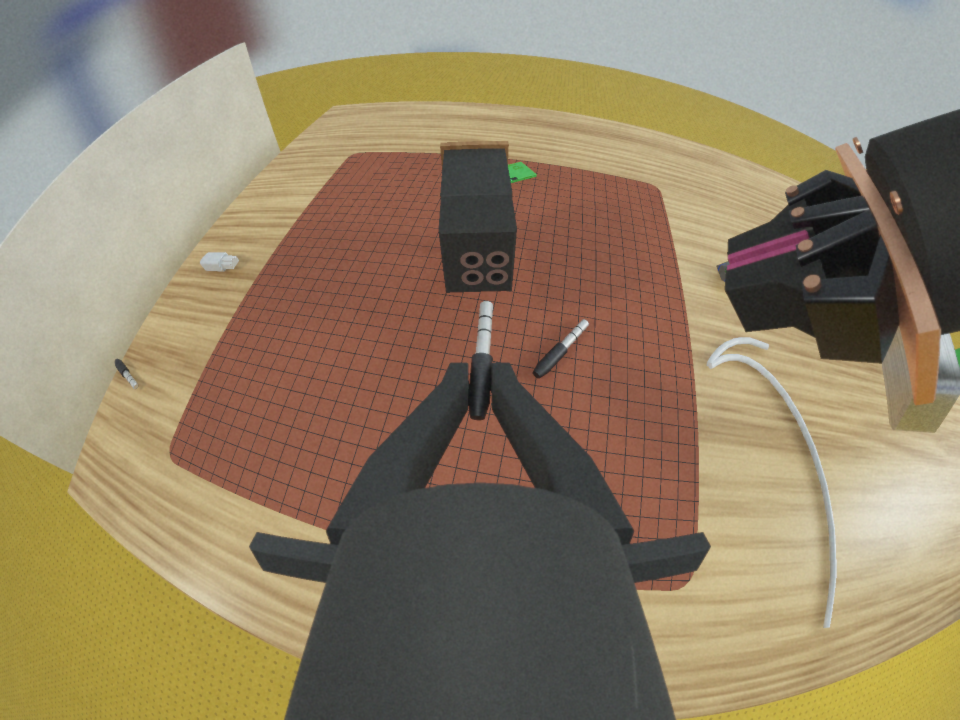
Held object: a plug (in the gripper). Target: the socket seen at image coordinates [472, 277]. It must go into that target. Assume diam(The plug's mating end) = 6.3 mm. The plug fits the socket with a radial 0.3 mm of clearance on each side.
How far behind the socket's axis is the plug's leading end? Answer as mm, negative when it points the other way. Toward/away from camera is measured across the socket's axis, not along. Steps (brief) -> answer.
Tip at (486, 303), socket at (472, 277)
Gap along the axis ≈ 27.7 mm
Pushed straight in, it lands at (484, 263)
Its miss has a component of 13.4 px toward the viewer
Scale that way ≈ 1.26 px/mm
Offset = 13.4 / 1.26 = 10.6 mm
=> -10.6
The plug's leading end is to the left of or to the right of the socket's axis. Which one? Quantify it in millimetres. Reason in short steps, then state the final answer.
Tip at (486, 303), socket at (472, 277)
Gap along the axis ≈ 27.7 mm
Pushed straight in, it lands at (484, 263)
Its miss has a component of 12.6 px to the right
Scale that way ≈ 1.83 px/mm
Offset = 12.6 / 1.83 = 6.9 mm
=> right, 6.9 mm
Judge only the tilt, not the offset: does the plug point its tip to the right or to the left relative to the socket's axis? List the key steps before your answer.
Tip at (486, 303)
50 mm back along its center line: (479, 399)
If it were straight, that would be at (491, 396)
The difference has a component of 12.3 px to the left
At about 2.36 px/mm, that's 12.3 / 2.36 = 5.2 mm
Its tail end leans asin(5.2 / 50) = 6° that way, so its tip points to the right
=> right
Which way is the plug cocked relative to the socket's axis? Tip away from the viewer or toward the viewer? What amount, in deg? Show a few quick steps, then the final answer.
Tip at (486, 303)
50 mm back along its center line: (479, 399)
If it were straight, that would be at (491, 396)
The difference has a component of 2.9 px away from the viewer
At about 0.99 px/mm, that's 2.9 / 0.99 = 2.9 mm
Its tail end leans asin(2.9 / 50) = 3° that way, so its tip points toward the viewer
=> toward, 3°
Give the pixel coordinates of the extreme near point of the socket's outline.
(472, 273)
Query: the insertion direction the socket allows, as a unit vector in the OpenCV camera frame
[-0.03, -0.86, 0.51]
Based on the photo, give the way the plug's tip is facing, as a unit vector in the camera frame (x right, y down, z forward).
[0.07, -0.89, 0.46]
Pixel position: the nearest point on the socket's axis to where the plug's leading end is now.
(473, 317)
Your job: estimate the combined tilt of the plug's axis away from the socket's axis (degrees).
7°
